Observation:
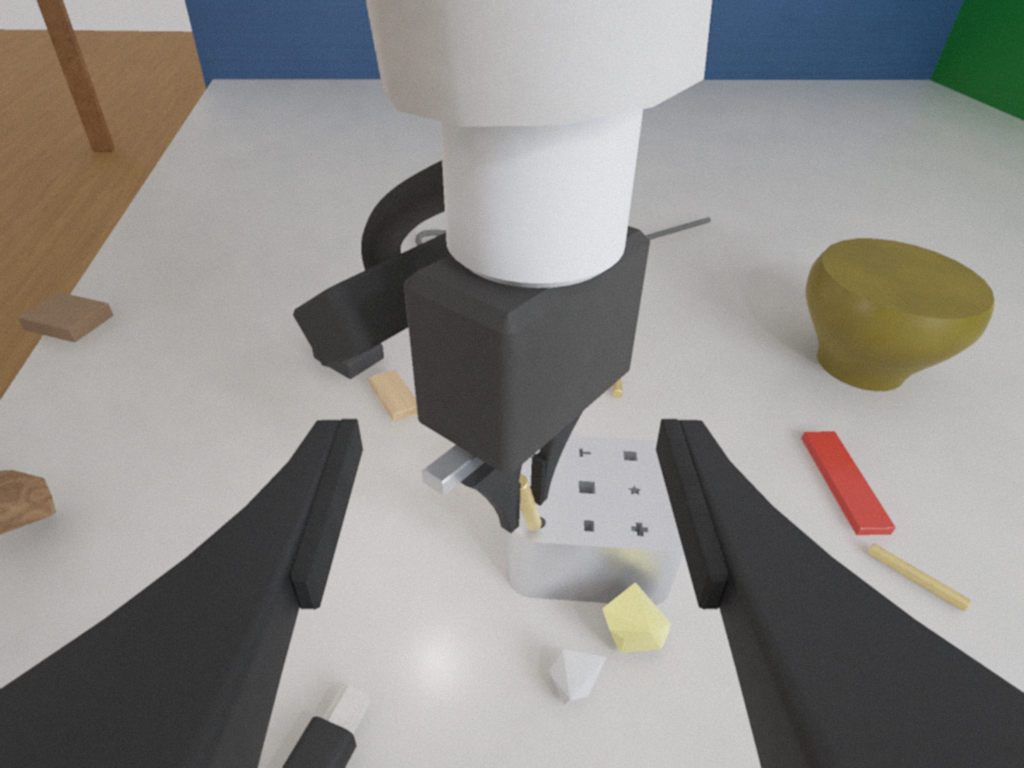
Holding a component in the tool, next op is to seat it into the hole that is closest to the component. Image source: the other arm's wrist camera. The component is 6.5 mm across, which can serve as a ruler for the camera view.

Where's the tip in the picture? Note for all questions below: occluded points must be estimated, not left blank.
(533, 523)
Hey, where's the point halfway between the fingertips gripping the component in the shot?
(524, 513)
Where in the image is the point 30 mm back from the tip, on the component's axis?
(524, 497)
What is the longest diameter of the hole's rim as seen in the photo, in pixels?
16 px
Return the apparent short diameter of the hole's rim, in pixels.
12 px
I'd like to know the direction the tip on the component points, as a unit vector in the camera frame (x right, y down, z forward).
[0.15, 0.52, 0.84]
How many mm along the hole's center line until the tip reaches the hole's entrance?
2.5 mm
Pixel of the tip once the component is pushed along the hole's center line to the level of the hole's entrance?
(533, 527)
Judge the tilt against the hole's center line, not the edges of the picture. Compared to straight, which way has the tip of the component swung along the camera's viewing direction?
Away from the camera
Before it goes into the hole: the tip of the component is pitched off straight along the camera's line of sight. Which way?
Away from the lens
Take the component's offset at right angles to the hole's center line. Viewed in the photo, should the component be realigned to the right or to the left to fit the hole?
Right
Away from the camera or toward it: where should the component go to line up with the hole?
Away from it
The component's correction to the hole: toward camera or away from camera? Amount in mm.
Away from camera, 3.1 mm.
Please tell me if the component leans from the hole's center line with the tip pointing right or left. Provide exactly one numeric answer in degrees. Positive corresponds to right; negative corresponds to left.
+9
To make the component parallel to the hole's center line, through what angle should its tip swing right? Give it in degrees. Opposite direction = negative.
-9
